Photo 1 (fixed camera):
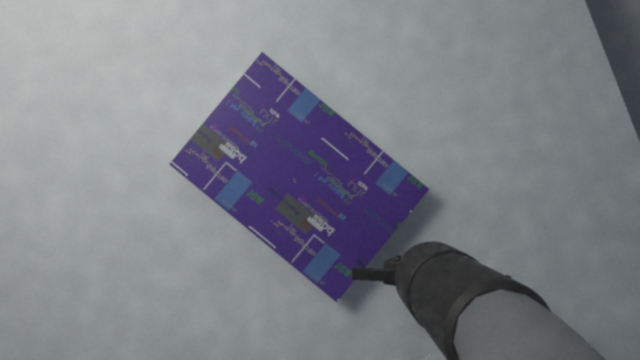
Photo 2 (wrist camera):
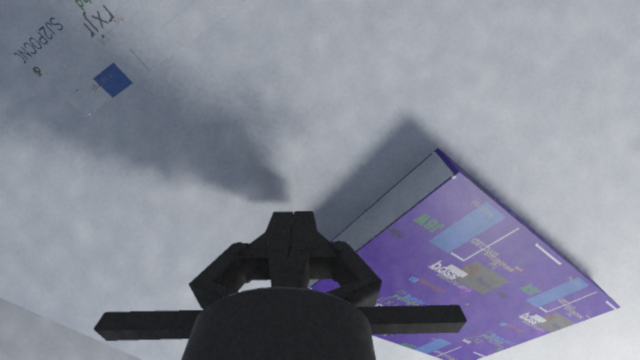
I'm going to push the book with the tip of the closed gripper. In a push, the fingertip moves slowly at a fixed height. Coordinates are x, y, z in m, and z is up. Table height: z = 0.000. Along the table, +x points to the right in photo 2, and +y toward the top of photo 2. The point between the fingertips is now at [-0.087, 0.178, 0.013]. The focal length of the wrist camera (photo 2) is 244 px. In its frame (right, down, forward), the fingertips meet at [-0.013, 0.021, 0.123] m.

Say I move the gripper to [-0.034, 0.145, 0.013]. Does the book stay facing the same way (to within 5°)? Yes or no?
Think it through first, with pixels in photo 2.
The push goes from [294, 222] to [388, 261].
In photo 2, it goes mostly right.
The center of mass is at [452, 292].
The push's line passes through the center of mass.
Pushing right, through the center of mass, slides it with almost no turn.
Answer: Yes

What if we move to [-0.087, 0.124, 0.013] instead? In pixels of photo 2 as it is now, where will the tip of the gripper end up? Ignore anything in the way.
[299, 283]
